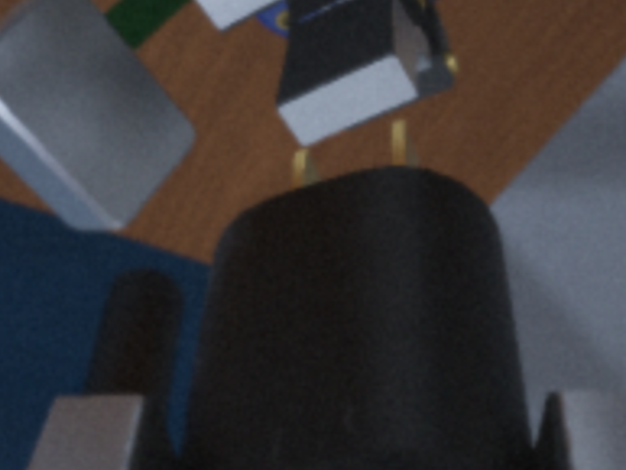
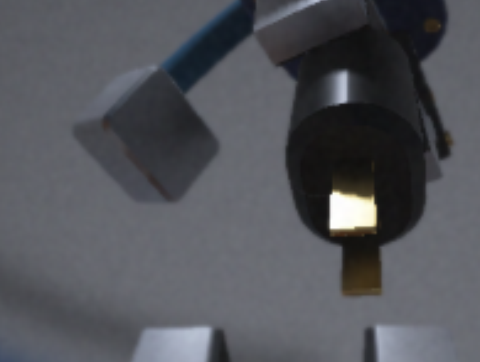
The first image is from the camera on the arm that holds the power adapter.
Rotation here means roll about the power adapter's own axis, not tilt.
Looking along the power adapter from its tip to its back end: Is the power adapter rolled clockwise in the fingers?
Yes
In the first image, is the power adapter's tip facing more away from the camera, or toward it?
Away
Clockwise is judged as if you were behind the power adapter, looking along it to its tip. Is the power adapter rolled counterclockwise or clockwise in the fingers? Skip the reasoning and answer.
Counterclockwise
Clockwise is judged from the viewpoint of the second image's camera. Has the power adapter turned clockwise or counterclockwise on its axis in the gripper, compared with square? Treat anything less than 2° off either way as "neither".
Clockwise
